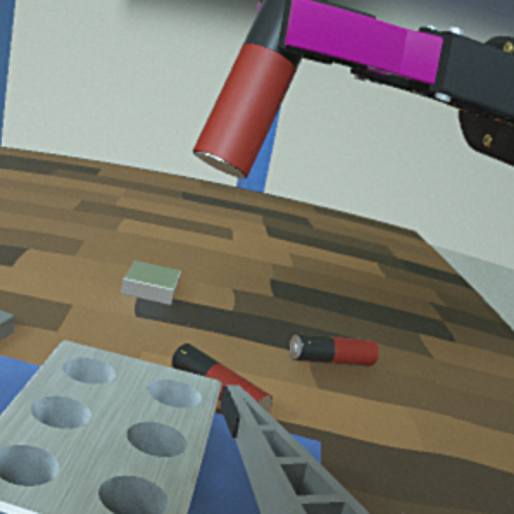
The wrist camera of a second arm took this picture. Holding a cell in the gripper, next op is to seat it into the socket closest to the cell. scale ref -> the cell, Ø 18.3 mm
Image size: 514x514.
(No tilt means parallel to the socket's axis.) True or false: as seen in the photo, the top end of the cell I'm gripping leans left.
False
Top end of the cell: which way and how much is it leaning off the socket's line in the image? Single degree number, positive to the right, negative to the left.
14°
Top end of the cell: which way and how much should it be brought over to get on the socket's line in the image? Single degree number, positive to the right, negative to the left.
-14°
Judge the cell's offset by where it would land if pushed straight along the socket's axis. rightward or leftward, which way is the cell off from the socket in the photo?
leftward
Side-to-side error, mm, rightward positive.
-1 mm
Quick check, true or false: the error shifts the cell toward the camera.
True
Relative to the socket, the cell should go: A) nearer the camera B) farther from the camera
B
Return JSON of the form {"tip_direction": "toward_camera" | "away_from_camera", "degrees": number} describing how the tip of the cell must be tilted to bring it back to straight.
{"tip_direction": "away_from_camera", "degrees": 20}
